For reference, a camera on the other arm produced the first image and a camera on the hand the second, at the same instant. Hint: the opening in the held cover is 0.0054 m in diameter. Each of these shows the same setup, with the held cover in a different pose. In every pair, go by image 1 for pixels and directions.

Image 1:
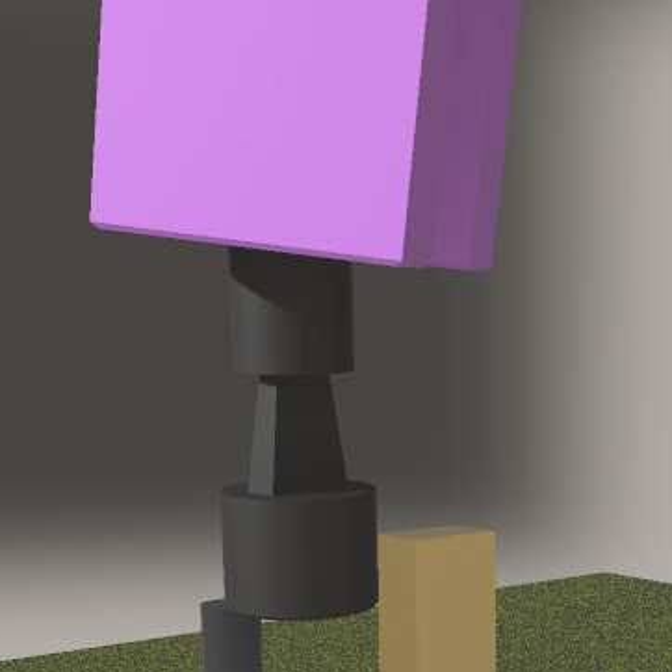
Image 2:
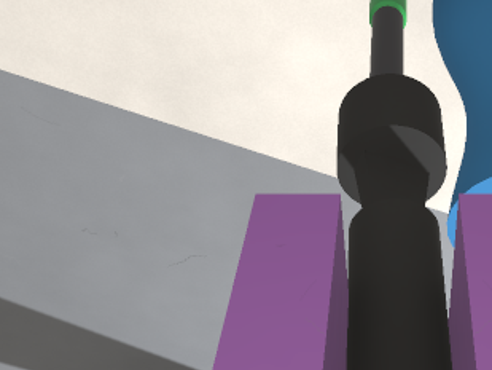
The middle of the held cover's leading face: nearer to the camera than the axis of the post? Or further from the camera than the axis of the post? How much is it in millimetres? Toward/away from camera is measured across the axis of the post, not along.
Nearer, 3 mm

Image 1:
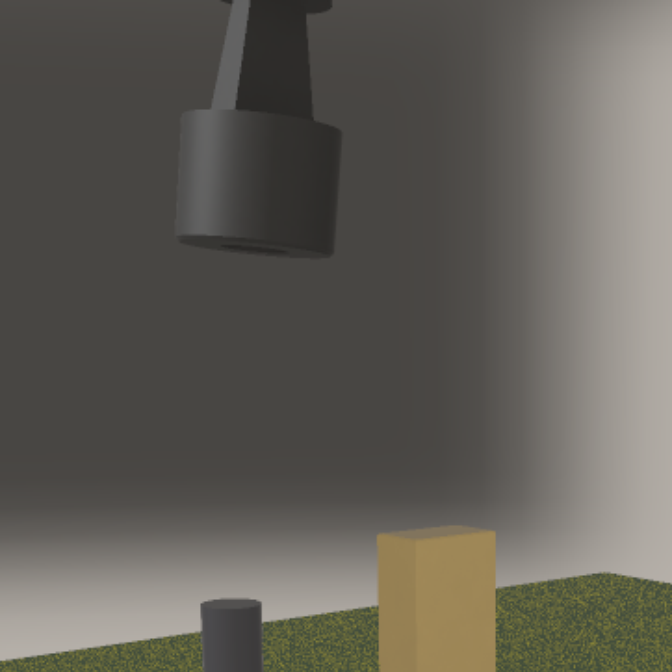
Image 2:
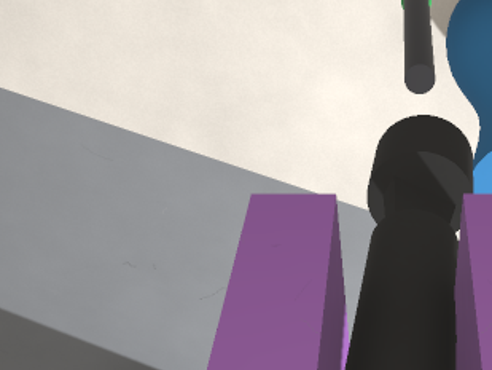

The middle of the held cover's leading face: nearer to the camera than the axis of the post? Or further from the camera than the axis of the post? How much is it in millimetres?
Nearer, 1 mm

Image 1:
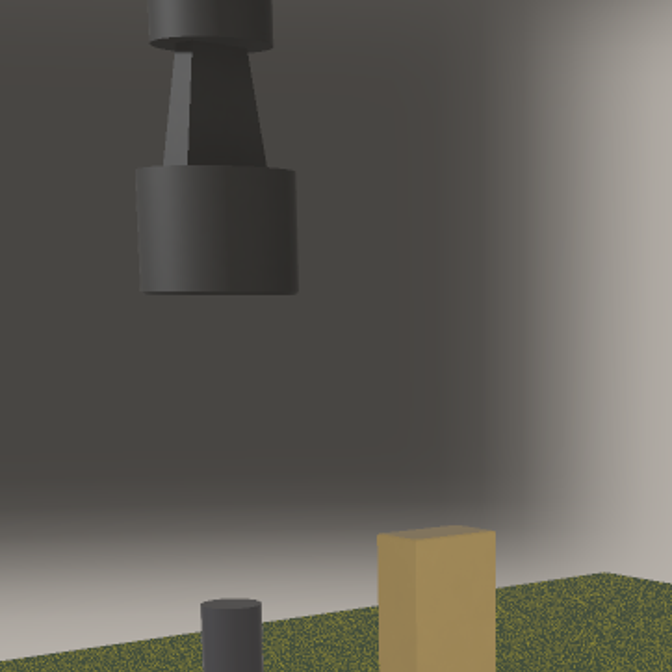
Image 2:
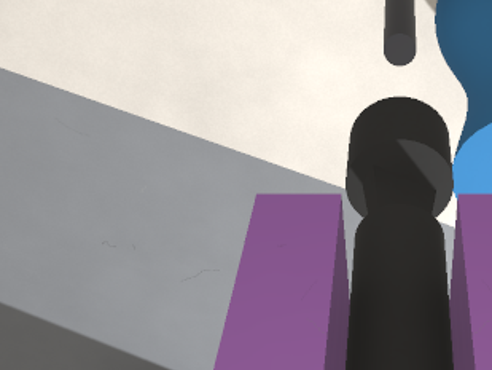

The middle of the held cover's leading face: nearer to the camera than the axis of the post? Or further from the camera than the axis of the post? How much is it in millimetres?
0 mm

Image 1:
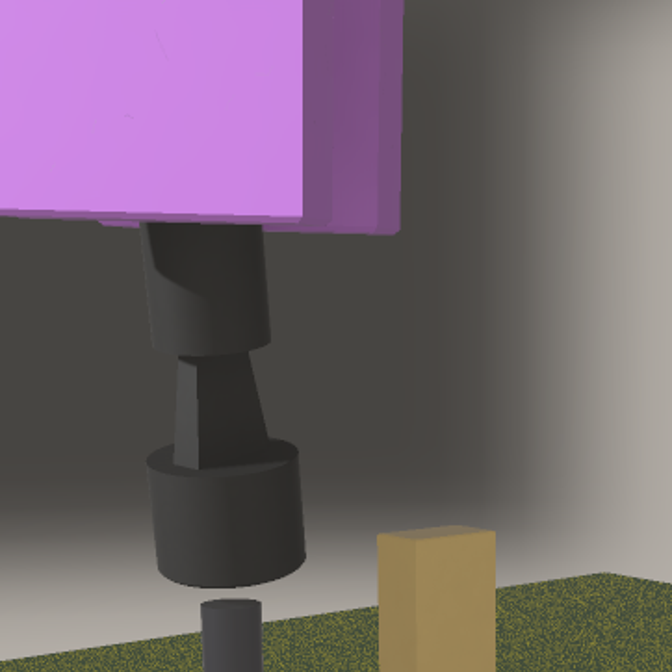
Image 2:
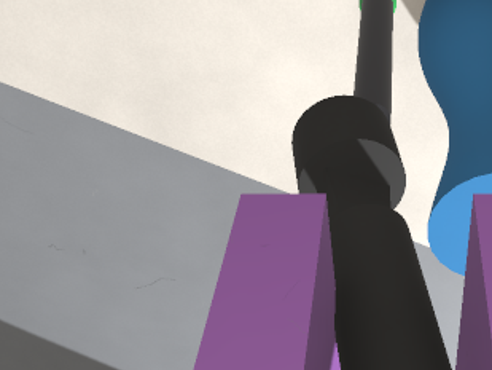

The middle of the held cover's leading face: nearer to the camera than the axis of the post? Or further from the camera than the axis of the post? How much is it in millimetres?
Further, 4 mm
